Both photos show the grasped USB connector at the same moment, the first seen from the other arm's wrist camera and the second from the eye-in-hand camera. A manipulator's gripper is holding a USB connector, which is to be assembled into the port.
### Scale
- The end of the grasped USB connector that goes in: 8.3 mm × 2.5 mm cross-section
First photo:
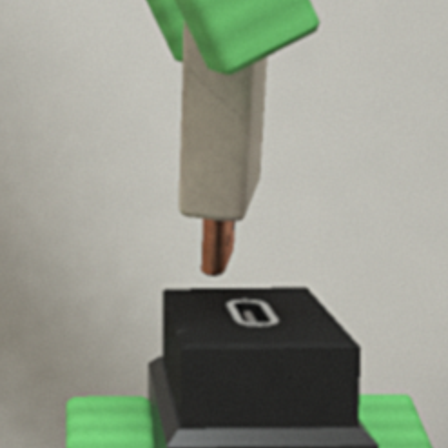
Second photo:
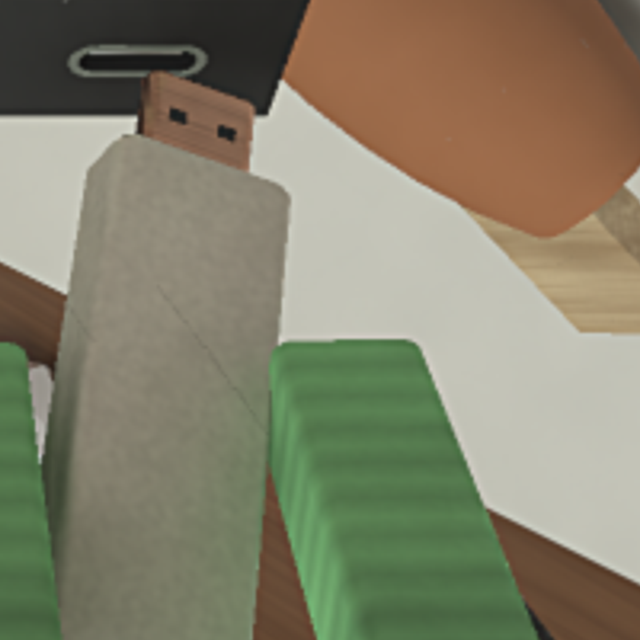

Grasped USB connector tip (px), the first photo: (217, 260)

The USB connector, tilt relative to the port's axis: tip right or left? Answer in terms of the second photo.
Right

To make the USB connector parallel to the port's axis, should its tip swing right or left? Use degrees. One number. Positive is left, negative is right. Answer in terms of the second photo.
12

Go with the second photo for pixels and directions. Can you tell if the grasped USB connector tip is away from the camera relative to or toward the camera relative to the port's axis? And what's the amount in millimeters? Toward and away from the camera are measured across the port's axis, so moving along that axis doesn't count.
Toward, 2.2 mm

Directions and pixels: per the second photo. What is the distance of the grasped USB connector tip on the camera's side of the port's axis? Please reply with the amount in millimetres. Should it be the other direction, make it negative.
2.2
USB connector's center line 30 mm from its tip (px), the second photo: (149, 498)
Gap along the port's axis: 4.6 mm
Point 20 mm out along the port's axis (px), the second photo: (165, 311)
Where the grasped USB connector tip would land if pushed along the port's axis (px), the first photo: (217, 304)
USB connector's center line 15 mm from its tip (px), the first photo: (223, 122)

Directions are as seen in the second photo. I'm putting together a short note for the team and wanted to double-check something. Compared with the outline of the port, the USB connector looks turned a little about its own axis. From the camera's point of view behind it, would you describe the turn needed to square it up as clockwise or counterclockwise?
Counterclockwise

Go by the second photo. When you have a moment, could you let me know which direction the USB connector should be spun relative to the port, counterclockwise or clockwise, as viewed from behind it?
Counterclockwise
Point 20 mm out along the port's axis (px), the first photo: (254, 115)
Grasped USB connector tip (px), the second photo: (199, 92)

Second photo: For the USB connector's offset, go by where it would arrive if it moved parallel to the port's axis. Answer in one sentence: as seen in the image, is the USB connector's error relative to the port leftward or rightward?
Its error is rightward.

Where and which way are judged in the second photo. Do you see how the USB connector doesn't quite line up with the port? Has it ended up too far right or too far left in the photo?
It's ended up too far right.
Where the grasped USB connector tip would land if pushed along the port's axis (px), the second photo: (192, 37)
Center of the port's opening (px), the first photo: (251, 312)

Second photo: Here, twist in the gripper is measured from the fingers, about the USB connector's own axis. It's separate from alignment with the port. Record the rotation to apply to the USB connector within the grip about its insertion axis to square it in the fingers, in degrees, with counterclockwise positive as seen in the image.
+18°
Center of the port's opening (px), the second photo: (137, 60)

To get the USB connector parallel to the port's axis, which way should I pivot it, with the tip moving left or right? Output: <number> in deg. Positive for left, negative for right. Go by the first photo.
-2

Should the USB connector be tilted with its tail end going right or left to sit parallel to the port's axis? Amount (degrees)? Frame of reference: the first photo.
Left, 2°

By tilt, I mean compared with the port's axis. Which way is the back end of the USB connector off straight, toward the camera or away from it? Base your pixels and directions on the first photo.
Toward the camera, by 12°.
